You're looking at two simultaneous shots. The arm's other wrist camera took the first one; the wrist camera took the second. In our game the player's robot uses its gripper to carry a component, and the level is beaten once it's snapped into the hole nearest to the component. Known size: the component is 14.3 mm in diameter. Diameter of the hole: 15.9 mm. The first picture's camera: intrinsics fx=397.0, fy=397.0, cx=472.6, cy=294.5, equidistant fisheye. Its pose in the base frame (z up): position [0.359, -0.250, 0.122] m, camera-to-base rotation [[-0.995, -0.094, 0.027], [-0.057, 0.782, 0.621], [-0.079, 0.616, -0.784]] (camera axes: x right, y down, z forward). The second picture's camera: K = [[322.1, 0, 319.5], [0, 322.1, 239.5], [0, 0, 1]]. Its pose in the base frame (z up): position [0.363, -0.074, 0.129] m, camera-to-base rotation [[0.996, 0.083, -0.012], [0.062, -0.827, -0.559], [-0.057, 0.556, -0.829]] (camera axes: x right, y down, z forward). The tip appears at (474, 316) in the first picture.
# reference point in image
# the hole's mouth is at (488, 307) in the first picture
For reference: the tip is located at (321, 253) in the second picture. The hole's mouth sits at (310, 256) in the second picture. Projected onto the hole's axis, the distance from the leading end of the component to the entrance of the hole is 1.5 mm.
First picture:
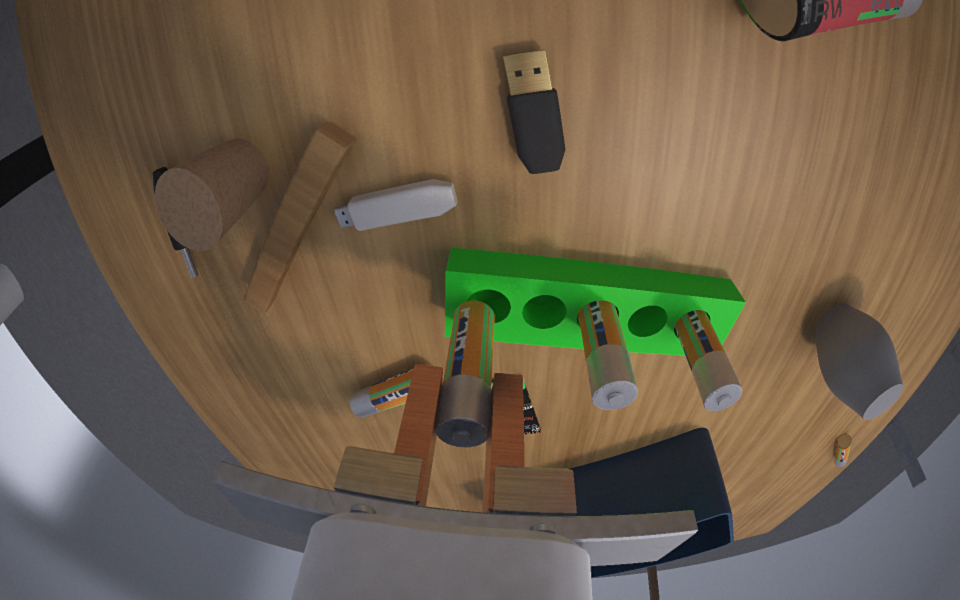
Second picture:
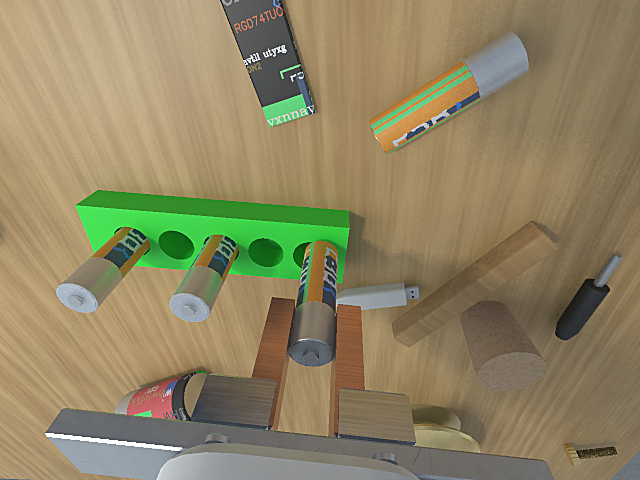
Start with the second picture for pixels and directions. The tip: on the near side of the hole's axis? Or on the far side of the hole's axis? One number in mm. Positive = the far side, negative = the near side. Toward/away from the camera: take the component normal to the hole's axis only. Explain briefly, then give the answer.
The second picture: tip at (321, 253), hole at (310, 256)
The first picture: tip at (474, 316), hole at (488, 307)
Let g be the gap along the axis, d the offset away from the second picture's camera, and s the offset to the right in the second picture
s ≈ 4.5 mm
In the second picture it looks -2.1 mm out along the axis: 0.6 g + 0.8 d - 0.02 s = -2.1
In the first picture it looks 3.5 mm out along the axis: 0.64 g - 0.77 d - 0.04 s = 3.5
Solving: g = 1.4 mm, d = -3.6 mm
=> -3.6

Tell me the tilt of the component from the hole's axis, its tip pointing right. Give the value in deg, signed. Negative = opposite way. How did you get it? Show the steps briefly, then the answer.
Tip at (321, 253)
50 mm back along its center line: (311, 354)
If it were straight, that would be at (312, 350)
The difference has a component of 1.3 px left
At about 3.27 px/mm, that's 1.3 / 3.27 = 0.4 mm
Its tail end leans asin(0.4 / 50) = 0° that way
=> 0

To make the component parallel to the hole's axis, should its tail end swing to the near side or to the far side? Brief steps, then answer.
Tip at (321, 253)
50 mm back along its center line: (311, 354)
If it were straight, that would be at (312, 350)
The difference has a component of 4.0 px to the far side
At about 2.07 px/mm, that's 4.0 / 2.07 = 1.9 mm
Its tail end leans asin(1.9 / 50) = 2° that way, so its tip points to the near side
=> Near side
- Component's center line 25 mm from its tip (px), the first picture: (469, 367)
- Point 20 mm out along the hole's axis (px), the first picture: (485, 348)
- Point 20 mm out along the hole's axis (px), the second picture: (306, 287)
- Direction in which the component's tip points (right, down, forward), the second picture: [0.07, -0.59, 0.81]
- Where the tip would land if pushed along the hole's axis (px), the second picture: (321, 251)
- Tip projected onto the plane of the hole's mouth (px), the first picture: (474, 313)
